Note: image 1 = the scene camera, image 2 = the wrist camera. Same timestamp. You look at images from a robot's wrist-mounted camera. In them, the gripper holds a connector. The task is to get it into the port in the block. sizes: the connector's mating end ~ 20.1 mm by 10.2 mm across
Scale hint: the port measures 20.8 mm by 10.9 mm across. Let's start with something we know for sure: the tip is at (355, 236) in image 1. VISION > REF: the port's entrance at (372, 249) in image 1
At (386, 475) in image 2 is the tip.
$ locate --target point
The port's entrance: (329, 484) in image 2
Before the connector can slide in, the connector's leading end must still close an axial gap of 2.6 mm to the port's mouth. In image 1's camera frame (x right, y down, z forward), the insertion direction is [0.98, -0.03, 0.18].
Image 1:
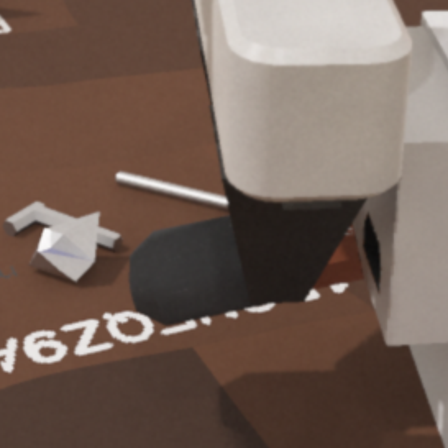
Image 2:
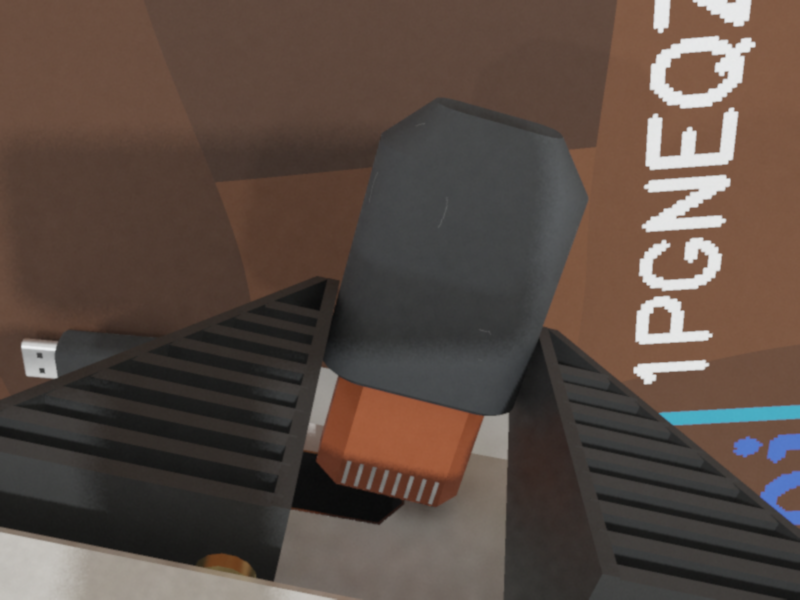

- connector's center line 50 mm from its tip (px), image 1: (141, 281)
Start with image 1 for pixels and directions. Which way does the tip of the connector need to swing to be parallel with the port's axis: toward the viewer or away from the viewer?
away
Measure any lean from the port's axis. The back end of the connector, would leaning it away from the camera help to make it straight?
No
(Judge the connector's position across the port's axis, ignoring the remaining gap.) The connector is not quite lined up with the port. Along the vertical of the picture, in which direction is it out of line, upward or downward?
Upward
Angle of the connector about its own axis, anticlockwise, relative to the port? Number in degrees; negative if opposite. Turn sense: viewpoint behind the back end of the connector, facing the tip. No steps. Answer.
-2.3
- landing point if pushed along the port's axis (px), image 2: (382, 488)
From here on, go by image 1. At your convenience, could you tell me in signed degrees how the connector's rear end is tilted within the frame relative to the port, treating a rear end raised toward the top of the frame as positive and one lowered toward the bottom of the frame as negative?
-9.6°
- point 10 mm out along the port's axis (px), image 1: (328, 251)
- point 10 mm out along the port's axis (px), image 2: (342, 432)
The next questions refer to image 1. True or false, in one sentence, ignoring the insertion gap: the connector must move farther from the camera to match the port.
False, it must not move farther from the camera.
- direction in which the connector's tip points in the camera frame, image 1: [0.98, -0.20, 0.04]
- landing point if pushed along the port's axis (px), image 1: (366, 236)
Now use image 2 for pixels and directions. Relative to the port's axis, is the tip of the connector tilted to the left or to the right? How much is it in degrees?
left, 0.9°
